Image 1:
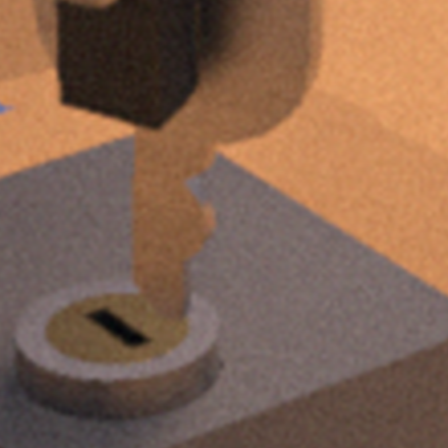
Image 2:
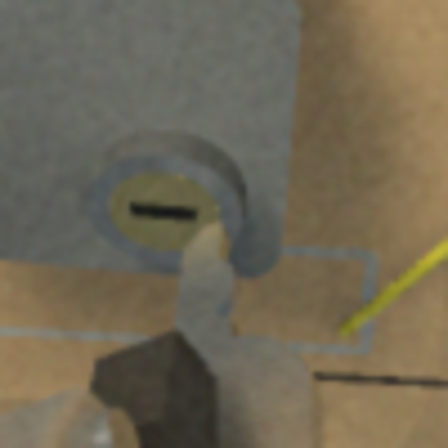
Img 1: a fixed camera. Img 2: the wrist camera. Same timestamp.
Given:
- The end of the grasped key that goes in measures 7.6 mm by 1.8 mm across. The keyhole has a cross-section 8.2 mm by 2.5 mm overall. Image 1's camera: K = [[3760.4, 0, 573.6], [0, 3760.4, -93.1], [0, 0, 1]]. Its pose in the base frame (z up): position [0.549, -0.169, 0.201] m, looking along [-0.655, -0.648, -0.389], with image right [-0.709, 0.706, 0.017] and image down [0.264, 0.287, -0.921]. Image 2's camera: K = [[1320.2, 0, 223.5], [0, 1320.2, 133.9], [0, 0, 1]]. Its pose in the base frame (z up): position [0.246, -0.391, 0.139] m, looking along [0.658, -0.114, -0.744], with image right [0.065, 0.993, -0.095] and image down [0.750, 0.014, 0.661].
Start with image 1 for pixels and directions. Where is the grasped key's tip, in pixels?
(174, 314)
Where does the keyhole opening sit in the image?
(117, 328)
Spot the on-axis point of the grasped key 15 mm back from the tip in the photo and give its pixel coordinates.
(175, 170)
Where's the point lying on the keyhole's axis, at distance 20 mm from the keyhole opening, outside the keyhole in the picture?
(111, 136)
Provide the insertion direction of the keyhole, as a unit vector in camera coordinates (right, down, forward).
[-0.02, 0.92, 0.39]
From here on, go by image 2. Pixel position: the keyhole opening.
(164, 212)
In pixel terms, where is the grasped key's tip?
(216, 228)
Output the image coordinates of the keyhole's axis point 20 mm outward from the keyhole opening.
(141, 340)
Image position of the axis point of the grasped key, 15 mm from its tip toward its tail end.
(207, 324)
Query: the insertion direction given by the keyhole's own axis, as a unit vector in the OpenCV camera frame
[0.09, -0.66, 0.74]
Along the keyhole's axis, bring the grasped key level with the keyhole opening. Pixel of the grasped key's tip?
(219, 205)
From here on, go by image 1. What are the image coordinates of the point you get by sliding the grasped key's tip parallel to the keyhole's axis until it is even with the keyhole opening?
(175, 350)
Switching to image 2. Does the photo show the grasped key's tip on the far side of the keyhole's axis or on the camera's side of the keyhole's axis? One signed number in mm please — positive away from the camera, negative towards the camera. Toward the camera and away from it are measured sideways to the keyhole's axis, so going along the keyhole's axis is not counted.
-3
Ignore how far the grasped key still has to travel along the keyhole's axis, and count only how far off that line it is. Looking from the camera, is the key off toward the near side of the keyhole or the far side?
Near side
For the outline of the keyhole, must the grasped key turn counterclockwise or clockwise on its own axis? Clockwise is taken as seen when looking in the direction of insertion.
clockwise
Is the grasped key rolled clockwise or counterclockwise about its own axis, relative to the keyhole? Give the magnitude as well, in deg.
counterclockwise, 31°
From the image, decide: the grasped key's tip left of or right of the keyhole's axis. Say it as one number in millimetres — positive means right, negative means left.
6
